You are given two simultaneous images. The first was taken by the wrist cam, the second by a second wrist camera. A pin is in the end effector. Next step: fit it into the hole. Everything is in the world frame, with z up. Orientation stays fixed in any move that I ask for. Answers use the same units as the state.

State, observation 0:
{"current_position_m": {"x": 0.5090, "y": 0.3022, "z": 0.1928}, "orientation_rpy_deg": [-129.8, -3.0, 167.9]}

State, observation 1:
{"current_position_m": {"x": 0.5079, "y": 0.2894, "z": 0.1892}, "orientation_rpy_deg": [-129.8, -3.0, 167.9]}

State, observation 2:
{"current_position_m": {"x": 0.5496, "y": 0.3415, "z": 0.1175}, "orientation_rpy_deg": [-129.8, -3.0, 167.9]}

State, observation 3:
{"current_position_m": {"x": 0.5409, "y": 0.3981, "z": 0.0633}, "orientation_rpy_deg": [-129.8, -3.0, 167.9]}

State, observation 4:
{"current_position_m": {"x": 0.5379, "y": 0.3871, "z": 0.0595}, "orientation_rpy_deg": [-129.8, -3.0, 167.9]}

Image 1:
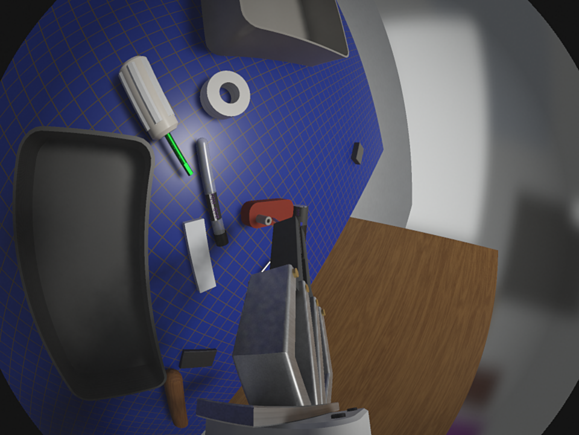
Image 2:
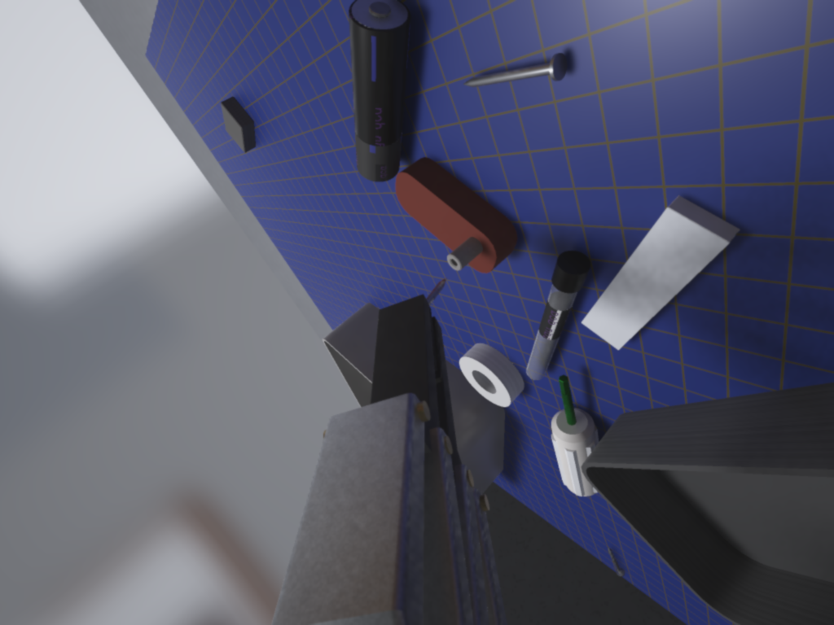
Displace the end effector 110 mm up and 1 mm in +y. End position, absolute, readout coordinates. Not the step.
{"x": 0.5379, "y": 0.3881, "z": 0.1695}
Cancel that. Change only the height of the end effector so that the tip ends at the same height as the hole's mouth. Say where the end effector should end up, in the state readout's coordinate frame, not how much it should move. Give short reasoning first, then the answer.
Now at {"x": 0.5379, "y": 0.3871, "z": 0.0595}
Move by {"x": 0.0000, "y": 0.0000, "z": -0.0053}
x: 0.5379 + 0.0000 = 0.5379
y: 0.3871 + 0.0000 = 0.3871
z: 0.0595 - 0.0053 = 0.0542
=> {"x": 0.5379, "y": 0.3871, "z": 0.0542}
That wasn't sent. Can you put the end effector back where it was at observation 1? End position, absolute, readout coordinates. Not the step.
{"x": 0.5079, "y": 0.2894, "z": 0.1892}
